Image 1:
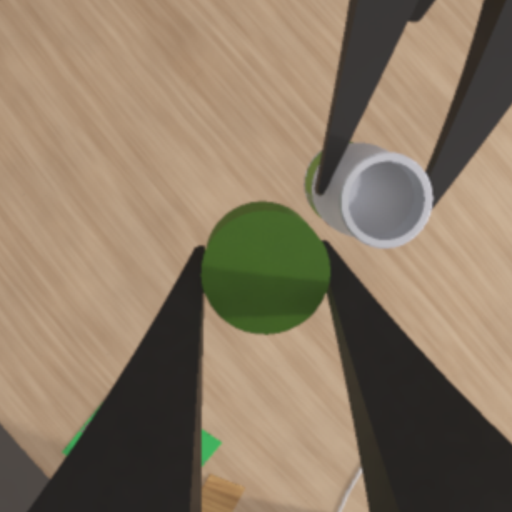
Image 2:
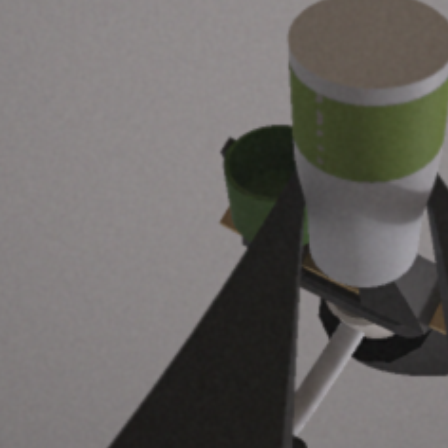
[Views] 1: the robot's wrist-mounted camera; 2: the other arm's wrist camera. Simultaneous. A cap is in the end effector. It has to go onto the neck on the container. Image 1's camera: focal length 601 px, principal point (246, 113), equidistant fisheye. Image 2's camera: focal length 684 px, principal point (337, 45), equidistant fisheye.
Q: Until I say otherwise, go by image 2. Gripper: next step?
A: Move the cap 23 mm right and 32 mm to the near side. Then push it straight on.
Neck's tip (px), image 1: (387, 200)
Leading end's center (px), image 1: (261, 256)
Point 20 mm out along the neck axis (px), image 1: (406, 208)
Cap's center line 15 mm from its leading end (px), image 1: (264, 267)
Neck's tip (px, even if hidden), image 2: (363, 244)
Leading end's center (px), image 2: (277, 160)
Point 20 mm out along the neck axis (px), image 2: (361, 286)
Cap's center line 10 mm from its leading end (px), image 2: (279, 183)
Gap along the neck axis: 0 mm
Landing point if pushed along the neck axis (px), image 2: (277, 160)
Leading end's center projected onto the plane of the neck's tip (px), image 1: (261, 256)

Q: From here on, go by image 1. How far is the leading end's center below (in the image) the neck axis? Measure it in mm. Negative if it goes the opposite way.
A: 16

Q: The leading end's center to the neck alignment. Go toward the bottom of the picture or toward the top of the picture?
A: Up
